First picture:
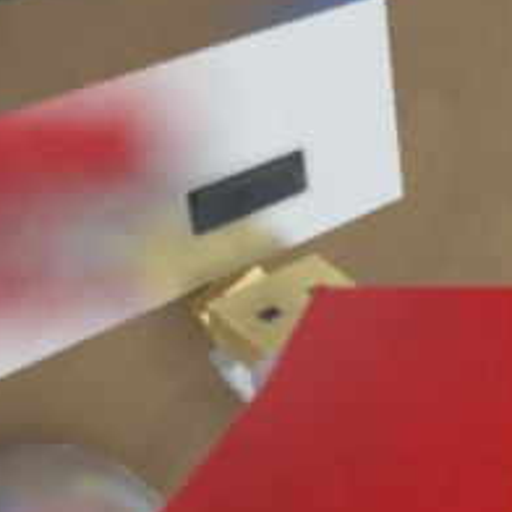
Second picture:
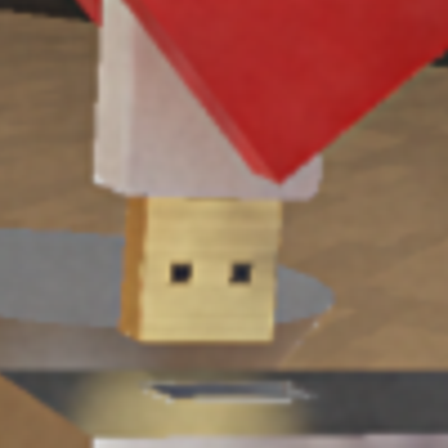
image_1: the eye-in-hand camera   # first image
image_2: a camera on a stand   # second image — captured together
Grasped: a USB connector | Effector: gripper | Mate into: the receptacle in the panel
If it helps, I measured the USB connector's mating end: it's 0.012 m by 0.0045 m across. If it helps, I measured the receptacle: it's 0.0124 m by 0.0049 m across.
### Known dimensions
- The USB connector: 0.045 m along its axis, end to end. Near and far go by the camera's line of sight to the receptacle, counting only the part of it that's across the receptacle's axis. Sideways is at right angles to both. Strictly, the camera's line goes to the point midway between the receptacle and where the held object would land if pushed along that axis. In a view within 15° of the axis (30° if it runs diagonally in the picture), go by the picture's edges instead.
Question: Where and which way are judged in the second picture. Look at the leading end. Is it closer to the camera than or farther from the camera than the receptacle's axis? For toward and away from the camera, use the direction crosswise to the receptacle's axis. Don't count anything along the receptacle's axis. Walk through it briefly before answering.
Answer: The second picture: leading end at (195,338), receptacle at (228,390)
The first picture: leading end at (264,295), receptacle at (249,191)
Let g be the gap along the axis, d the offset away from the second picture's camera, and s the offset to the right in the second picture
s ≈ -3.0 mm
In the second picture it looks 4.1 mm out along the axis: 0.98 g + 0.21 d = 4.1
In the first picture it looks 7.5 mm across the axis (down is positive): 0.89 d + 0.46 s = 7.5
Solving: g = 2.0 mm, d = 10.0 mm
Final answer: farther
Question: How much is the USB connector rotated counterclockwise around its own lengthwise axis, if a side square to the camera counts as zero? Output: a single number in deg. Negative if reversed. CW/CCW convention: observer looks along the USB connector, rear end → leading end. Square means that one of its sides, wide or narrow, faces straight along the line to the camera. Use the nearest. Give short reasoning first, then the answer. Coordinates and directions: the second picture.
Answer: Across its leading end, its midline runs from (127,337) to (262,338)
Square to the camera, that would run from (122,332) to (268,343)
So it's rolled about 23° counterclockwise
Final answer: 23
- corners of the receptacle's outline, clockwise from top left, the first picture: (185,192), (303,146), (308,190), (193,238)
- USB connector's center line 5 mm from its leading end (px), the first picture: (293,318)
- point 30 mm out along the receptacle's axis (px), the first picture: (449,321)
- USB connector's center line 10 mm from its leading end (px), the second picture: (203,216)
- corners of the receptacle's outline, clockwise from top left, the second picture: (144,384), (286,383), (311,397), (167,398)
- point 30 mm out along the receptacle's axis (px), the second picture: (259,9)
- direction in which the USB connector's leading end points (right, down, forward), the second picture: [-0.08, 0.96, 0.28]
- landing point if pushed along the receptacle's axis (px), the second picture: (193,362)
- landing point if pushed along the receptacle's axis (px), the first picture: (252,287)
